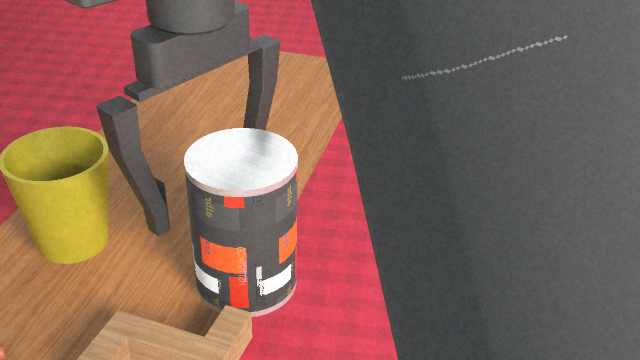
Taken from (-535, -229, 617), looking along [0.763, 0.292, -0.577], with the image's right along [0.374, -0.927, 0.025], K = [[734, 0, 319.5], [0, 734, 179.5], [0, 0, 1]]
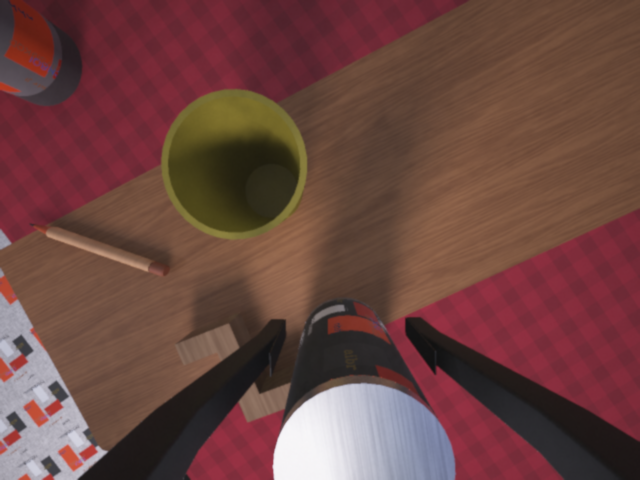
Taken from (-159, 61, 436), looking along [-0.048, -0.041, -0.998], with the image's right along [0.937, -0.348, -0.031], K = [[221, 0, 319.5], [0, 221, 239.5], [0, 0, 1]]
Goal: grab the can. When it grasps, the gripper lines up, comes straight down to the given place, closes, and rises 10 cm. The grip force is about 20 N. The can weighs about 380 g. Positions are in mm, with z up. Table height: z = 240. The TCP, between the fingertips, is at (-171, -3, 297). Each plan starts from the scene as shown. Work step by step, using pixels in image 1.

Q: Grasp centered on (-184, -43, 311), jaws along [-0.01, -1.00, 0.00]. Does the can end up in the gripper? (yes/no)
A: Open fingertips: (198, 196) and (298, 224)
Their height above the table: 71 mm
Way in: a finger hits the can at (189, 154).
Answer: no

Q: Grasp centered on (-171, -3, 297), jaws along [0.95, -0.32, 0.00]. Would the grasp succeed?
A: Open fingertips: (165, 225) and (244, 179)
Their height above the table: 57 mm
Way in: clear.
The fingers overlap it by 53 mm from their tips.
They meet a corner or a slope.
That's too steep for friction to hold.
Answer: No.
